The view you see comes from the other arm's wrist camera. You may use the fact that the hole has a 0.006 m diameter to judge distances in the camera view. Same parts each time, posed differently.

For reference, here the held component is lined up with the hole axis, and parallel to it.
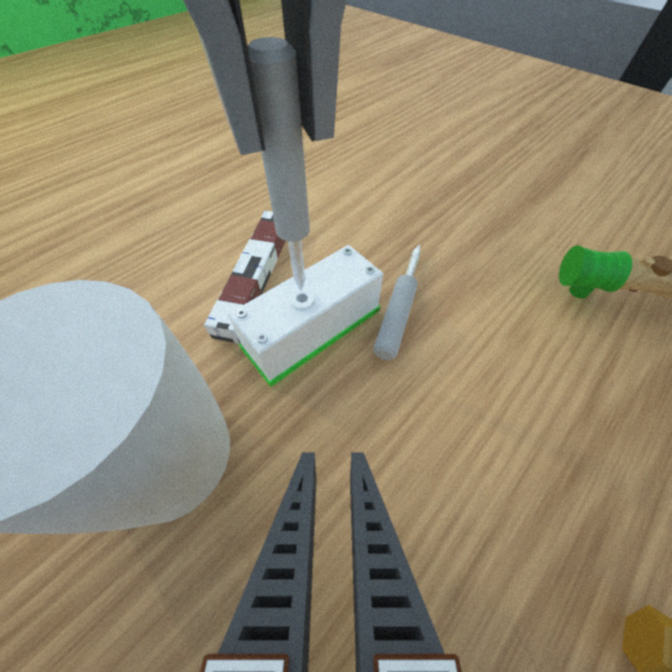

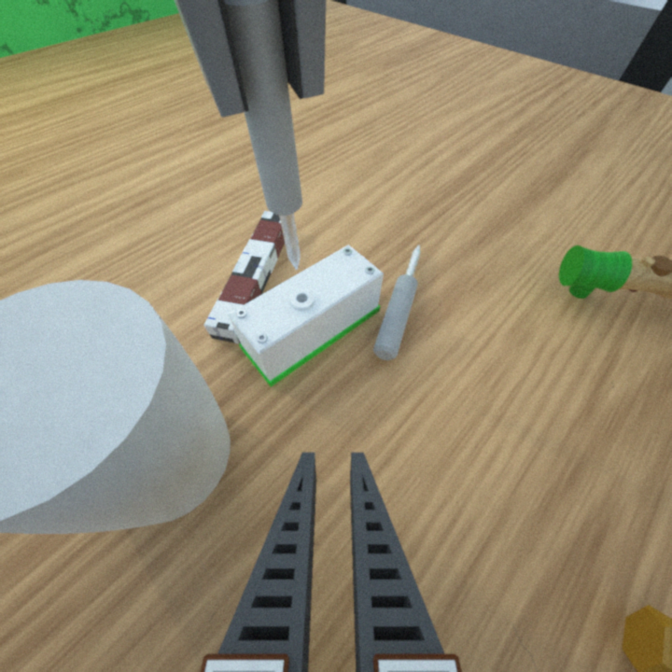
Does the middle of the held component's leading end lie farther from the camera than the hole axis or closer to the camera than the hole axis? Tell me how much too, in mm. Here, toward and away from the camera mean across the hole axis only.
4.0 mm farther
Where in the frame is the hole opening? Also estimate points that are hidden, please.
(302, 297)
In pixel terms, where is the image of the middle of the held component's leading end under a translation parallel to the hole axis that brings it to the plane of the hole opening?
(299, 292)

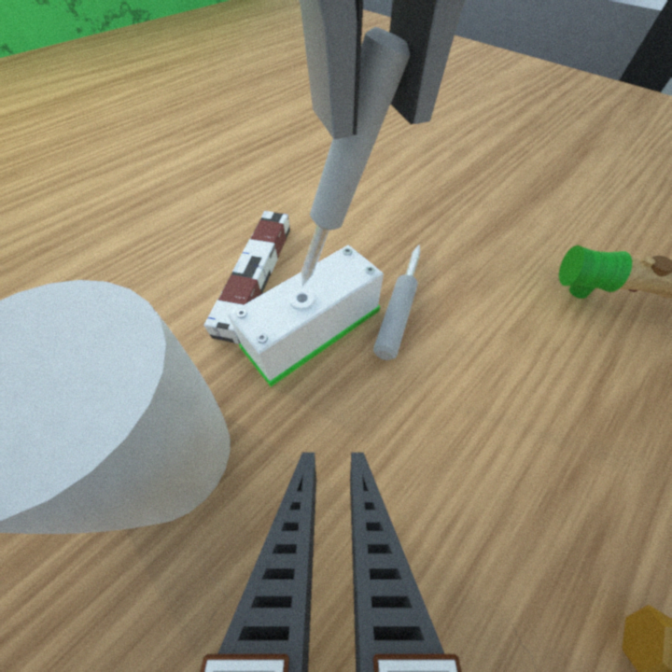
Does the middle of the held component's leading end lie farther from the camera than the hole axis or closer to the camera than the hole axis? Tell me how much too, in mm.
1.0 mm closer
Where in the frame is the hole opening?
(302, 297)
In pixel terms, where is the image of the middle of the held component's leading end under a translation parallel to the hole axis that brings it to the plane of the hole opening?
(304, 298)

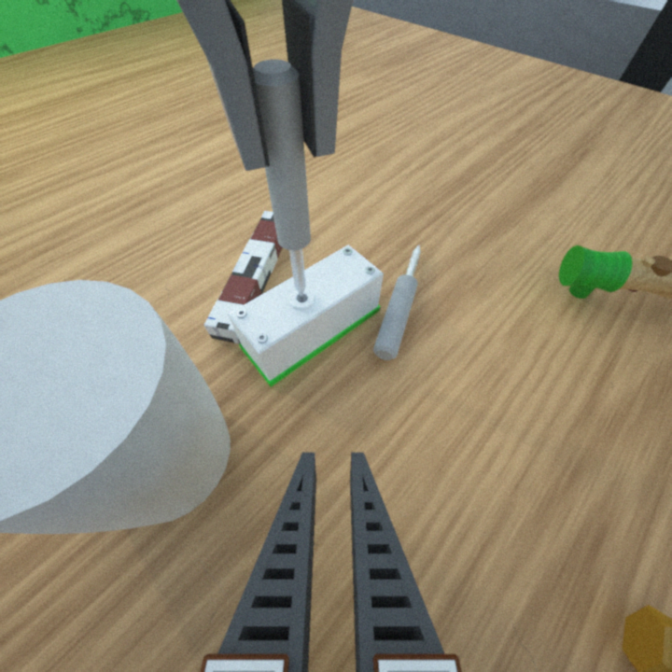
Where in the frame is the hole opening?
(302, 297)
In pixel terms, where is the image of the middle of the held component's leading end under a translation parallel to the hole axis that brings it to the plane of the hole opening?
(301, 297)
